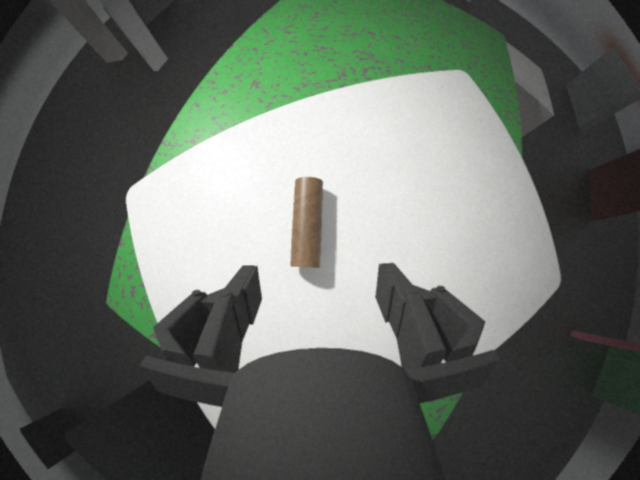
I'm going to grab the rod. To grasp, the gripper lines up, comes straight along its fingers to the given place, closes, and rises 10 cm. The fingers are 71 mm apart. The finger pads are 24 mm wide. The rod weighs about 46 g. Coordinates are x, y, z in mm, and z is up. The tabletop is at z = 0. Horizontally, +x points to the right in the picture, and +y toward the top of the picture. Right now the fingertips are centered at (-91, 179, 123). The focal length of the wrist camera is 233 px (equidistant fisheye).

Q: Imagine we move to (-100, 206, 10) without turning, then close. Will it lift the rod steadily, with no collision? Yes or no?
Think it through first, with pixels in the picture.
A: Open fingertips: (277, 250) and (342, 249)
Their height above the table: 10 mm
Way in: clear.
The fingers overlap it by 28 mm from their tips.
Width at the pads: 31 mm
Once gripped, the pads press on it head-on.
Weight: about 46 g
Center of mass: (306, 223)
The pads can hold that.
Answer: Yes

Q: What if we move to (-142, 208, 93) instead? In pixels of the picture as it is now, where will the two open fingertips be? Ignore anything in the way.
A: (208, 240) and (297, 238)

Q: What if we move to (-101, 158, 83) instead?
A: (260, 305) and (350, 304)
